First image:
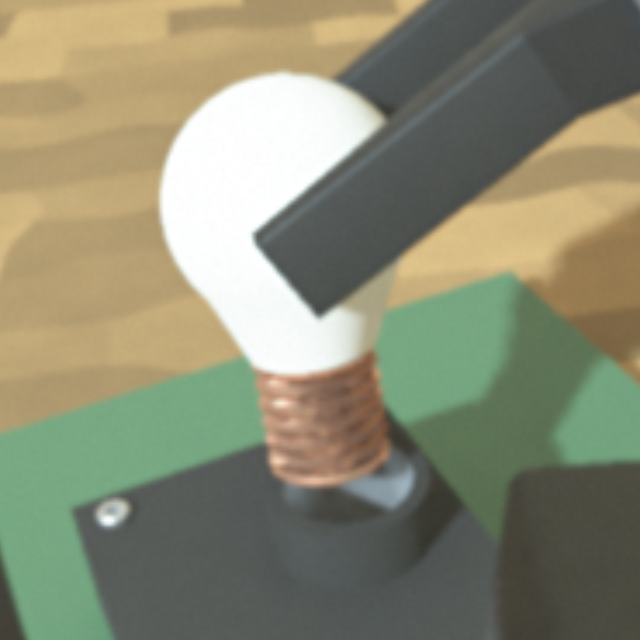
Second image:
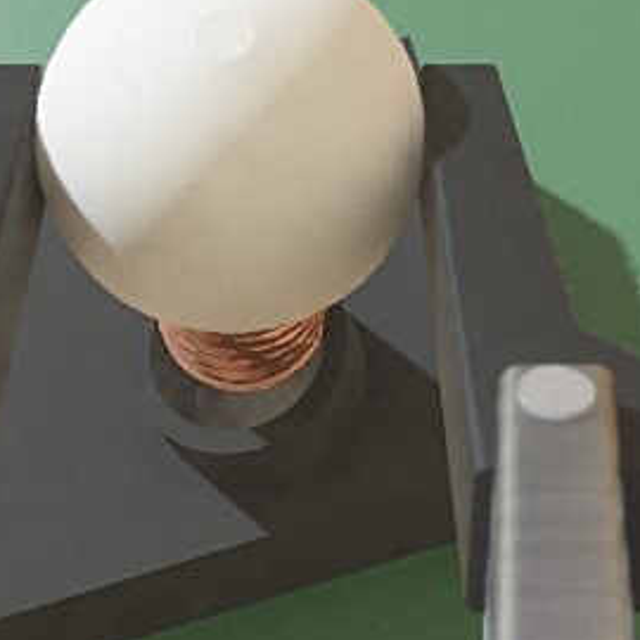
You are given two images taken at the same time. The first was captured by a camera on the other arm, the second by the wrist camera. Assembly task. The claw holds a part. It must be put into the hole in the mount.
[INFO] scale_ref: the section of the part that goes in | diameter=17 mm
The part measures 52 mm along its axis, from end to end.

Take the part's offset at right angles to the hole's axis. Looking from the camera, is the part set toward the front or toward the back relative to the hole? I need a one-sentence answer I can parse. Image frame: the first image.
It is set toward the back.

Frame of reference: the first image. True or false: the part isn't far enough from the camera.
False

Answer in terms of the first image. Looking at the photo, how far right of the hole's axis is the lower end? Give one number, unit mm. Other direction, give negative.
-1.8

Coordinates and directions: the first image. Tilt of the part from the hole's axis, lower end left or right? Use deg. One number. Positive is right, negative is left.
1

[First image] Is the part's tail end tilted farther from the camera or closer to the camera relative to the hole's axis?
farther

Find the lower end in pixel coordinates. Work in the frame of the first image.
(331, 459)

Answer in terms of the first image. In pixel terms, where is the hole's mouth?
(347, 479)

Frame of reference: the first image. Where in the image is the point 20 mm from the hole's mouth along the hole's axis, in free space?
(331, 361)

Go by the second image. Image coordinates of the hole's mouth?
(235, 344)

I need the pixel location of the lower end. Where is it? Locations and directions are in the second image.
(242, 316)

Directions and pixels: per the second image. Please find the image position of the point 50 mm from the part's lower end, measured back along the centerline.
(225, 51)

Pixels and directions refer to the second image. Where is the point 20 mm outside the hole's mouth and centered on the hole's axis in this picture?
(180, 262)

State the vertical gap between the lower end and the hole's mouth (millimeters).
2.8 mm

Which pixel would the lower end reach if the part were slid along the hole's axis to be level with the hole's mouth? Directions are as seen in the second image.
(249, 327)

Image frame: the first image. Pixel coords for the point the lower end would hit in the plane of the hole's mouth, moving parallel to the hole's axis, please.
(333, 475)

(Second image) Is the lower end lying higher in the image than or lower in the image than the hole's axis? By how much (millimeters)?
higher, 1.7 mm

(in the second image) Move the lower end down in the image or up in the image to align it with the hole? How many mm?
down, 1.7 mm
